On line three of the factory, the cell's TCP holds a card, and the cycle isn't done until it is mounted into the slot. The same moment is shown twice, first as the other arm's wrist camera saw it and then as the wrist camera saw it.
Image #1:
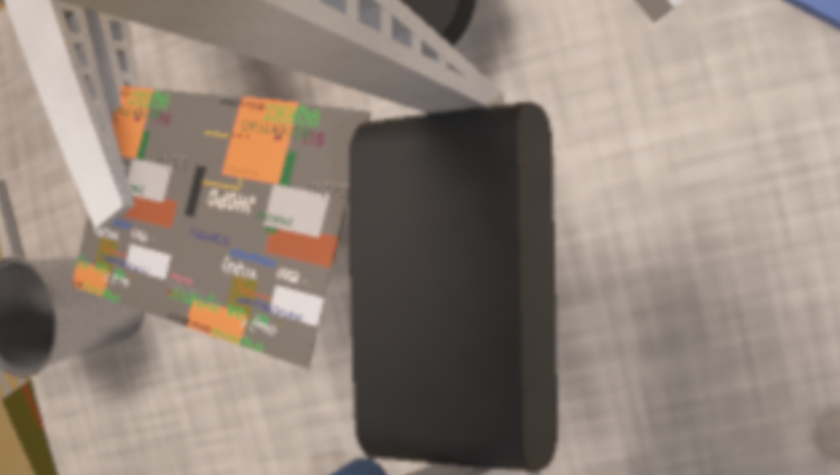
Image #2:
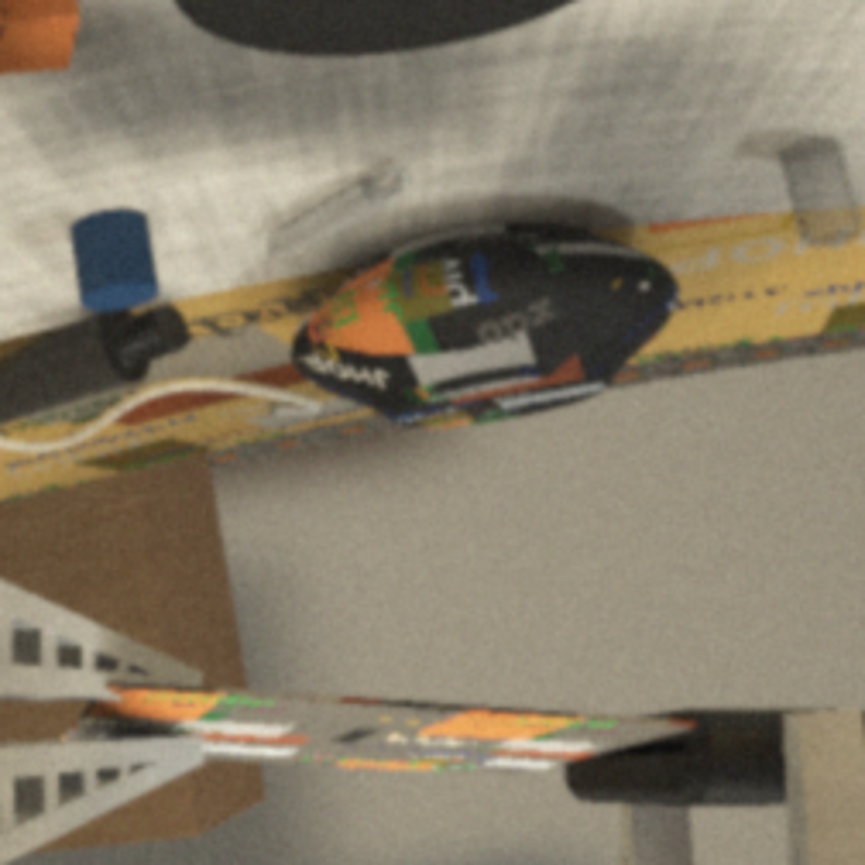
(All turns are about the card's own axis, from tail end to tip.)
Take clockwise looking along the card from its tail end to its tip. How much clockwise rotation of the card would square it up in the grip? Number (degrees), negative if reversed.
+10

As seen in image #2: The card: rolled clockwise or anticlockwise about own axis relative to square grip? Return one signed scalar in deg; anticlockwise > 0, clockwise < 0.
+10

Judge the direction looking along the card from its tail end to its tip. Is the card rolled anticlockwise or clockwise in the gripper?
Anticlockwise
